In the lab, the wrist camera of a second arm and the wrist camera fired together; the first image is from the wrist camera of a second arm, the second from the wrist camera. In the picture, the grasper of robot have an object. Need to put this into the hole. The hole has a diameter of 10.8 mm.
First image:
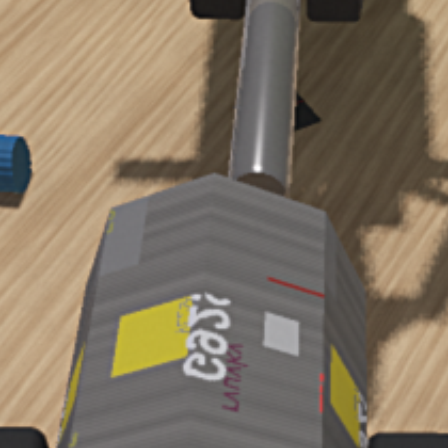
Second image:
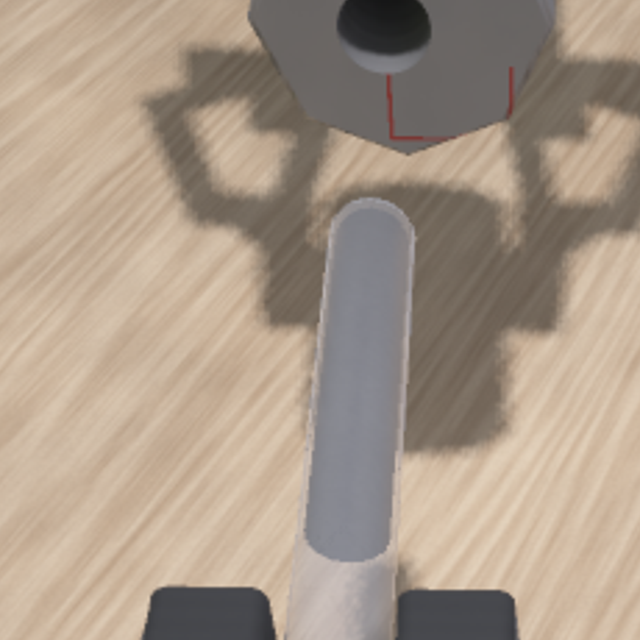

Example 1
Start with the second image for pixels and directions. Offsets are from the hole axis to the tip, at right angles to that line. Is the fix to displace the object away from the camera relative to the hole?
No

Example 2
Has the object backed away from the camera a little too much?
Yes
